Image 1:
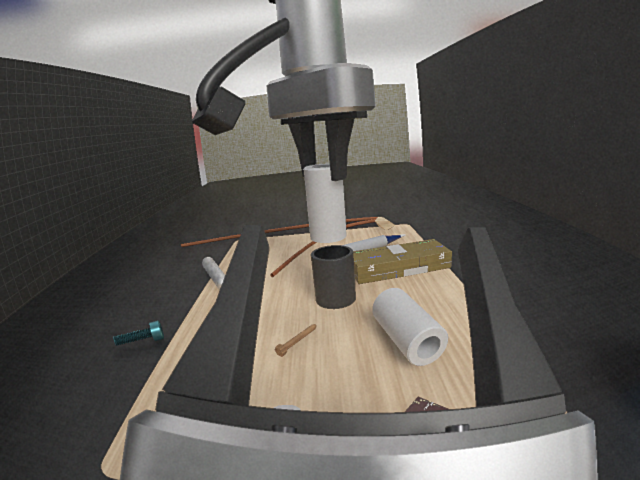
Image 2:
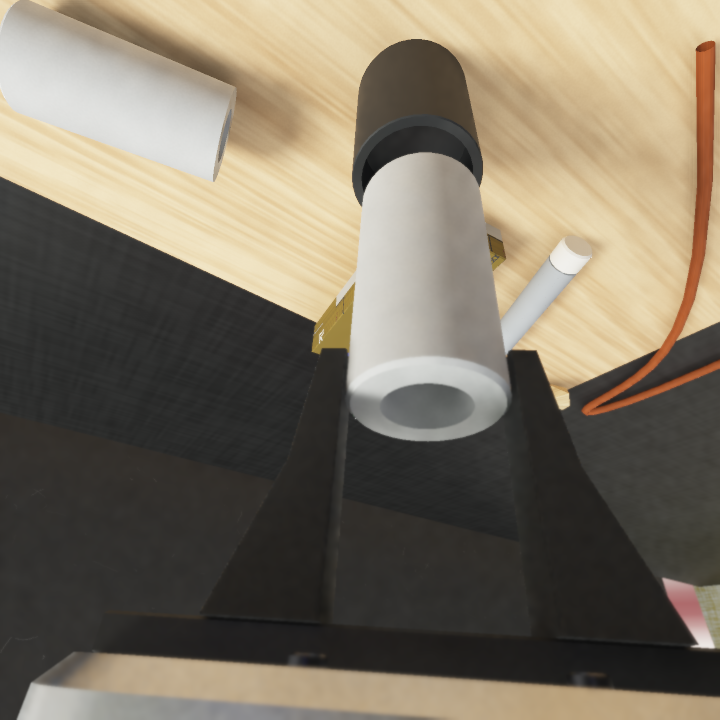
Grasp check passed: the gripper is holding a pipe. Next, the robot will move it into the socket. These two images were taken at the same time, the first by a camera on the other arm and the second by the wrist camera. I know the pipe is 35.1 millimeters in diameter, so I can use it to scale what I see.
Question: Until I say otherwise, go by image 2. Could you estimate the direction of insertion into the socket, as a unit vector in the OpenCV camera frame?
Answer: [0.04, -0.82, 0.58]
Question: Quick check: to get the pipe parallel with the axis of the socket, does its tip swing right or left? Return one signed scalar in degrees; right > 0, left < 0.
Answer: -1
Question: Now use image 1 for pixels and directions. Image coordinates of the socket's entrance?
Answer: x=331, y=252
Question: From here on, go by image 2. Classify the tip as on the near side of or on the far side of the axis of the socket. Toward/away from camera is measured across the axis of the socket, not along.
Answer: Near side
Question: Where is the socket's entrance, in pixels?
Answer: x=416, y=180
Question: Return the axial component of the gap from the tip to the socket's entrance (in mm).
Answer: 17.1
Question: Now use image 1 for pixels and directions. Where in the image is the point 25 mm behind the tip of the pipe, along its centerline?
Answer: x=326, y=211
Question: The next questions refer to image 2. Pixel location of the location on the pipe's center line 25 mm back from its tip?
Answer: x=422, y=265
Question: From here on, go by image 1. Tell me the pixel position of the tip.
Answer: x=328, y=236
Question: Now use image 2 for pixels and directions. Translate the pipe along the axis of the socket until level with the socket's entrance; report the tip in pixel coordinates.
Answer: x=418, y=174
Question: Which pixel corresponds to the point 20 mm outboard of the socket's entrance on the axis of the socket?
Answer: x=419, y=219
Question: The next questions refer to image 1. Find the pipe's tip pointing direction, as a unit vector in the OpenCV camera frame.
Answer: [0.09, 0.95, 0.32]
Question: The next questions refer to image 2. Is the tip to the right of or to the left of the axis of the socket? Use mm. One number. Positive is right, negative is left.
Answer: 0.7
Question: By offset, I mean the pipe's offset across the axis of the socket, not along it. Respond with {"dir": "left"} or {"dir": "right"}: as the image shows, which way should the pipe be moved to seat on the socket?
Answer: {"dir": "left"}
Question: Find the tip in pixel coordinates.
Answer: x=420, y=207
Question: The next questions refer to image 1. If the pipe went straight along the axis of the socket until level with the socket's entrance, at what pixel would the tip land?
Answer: x=329, y=252
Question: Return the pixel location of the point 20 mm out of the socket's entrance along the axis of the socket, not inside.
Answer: x=330, y=233
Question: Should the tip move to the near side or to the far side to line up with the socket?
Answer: Far side
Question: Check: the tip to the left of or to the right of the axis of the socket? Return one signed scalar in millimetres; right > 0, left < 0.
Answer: -2.0
